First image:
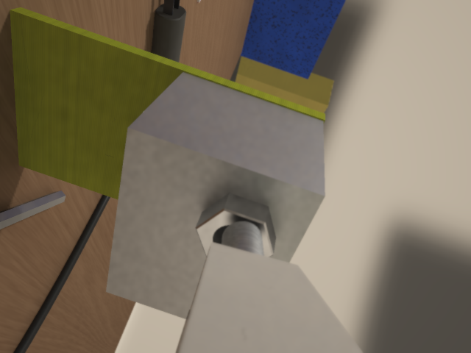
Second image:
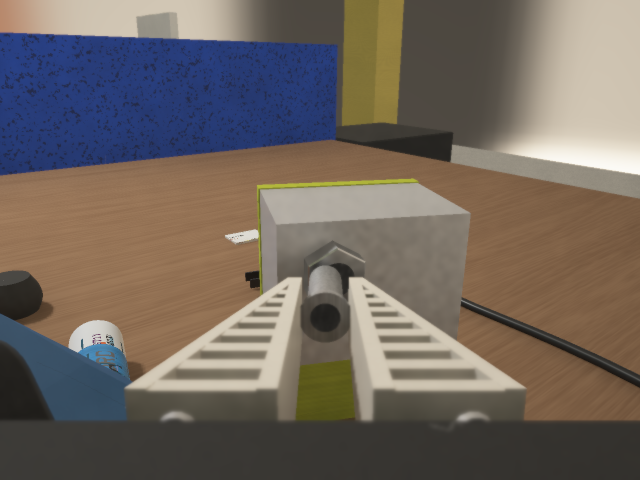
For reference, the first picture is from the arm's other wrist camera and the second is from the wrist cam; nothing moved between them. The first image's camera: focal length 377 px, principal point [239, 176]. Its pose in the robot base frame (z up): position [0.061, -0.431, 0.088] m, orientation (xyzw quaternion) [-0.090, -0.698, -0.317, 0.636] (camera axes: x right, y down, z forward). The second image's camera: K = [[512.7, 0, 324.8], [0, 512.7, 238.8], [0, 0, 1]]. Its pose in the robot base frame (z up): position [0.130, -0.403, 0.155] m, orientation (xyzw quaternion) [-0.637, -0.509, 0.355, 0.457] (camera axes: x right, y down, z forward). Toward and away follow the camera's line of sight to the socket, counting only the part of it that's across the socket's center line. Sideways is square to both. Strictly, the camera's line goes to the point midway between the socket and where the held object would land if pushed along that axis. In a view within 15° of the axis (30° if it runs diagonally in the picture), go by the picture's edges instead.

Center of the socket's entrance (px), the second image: [337, 279]
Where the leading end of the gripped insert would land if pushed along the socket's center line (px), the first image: [243, 231]
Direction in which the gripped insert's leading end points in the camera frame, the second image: [0.00, -0.22, 0.97]

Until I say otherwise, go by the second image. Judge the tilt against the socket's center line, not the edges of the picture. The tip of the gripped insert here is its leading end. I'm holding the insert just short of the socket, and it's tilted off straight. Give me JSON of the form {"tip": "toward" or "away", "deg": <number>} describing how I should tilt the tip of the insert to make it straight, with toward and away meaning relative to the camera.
{"tip": "toward", "deg": 12}

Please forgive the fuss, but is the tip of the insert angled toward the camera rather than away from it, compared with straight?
No
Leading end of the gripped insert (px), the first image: [242, 239]

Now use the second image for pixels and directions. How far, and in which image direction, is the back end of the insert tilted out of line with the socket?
8° to the left

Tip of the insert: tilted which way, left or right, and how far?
8° to the right
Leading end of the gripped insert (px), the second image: [325, 280]
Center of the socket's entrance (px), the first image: [234, 242]
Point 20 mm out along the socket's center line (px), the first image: [215, 309]
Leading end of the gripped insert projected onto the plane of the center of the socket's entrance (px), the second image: [323, 277]

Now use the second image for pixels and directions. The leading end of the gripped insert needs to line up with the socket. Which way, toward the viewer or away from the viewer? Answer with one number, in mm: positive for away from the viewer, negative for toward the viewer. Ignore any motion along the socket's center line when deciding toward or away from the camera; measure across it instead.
3
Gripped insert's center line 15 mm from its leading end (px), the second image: [325, 298]
